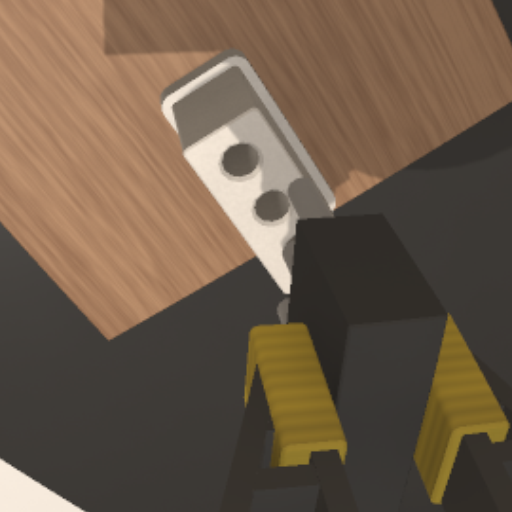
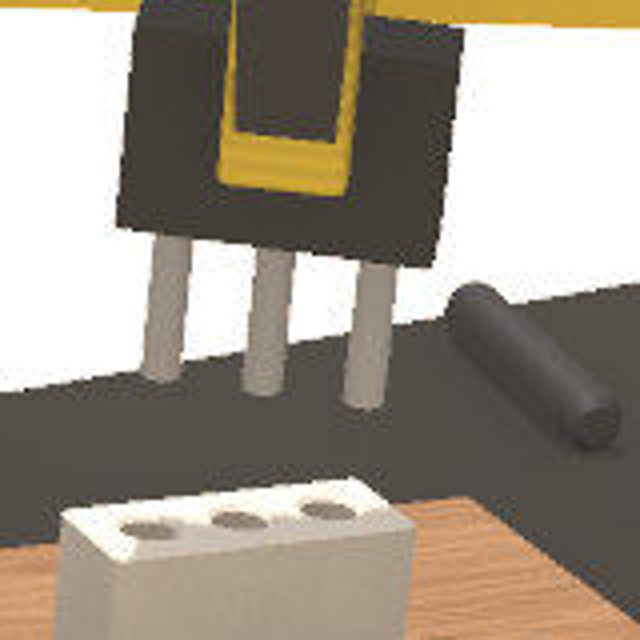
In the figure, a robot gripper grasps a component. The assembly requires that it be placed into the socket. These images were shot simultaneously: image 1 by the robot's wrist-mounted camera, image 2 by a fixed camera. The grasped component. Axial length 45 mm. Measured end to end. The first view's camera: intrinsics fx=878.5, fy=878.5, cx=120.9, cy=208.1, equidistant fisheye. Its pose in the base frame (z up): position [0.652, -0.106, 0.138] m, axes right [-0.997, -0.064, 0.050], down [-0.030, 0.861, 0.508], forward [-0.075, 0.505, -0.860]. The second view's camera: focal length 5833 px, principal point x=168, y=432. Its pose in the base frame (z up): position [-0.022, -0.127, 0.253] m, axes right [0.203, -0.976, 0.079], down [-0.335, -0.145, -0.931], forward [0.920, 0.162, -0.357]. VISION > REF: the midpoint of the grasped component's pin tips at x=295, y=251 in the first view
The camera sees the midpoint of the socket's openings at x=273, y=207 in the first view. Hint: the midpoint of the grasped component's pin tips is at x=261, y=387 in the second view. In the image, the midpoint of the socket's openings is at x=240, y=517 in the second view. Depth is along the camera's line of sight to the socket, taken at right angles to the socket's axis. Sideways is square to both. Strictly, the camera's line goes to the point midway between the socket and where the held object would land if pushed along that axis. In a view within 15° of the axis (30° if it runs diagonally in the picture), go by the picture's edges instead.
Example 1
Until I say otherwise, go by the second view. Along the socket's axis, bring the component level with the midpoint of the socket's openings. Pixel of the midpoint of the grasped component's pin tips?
x=249, y=519

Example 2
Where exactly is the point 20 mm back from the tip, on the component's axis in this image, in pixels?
x=278, y=228

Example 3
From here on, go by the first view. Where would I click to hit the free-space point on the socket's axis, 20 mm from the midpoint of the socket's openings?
x=296, y=267

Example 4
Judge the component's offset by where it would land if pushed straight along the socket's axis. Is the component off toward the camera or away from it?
toward

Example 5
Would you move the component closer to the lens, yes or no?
No

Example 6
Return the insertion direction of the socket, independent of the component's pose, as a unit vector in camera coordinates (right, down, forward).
[-0.05, -0.51, 0.86]

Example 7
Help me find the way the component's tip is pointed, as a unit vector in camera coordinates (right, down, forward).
[-0.08, -0.49, 0.87]

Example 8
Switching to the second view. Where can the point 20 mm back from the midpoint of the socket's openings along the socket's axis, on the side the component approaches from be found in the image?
x=254, y=359

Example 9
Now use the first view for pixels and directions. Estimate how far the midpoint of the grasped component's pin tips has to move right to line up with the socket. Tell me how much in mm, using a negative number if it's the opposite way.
-1

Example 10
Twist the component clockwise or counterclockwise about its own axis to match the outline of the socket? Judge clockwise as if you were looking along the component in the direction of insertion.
Counterclockwise

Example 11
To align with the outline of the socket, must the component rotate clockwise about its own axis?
No

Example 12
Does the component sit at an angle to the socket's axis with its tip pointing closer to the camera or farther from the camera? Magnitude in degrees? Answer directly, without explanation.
0 degrees

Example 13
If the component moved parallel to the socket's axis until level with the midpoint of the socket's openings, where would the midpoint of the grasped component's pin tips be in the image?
x=276, y=202
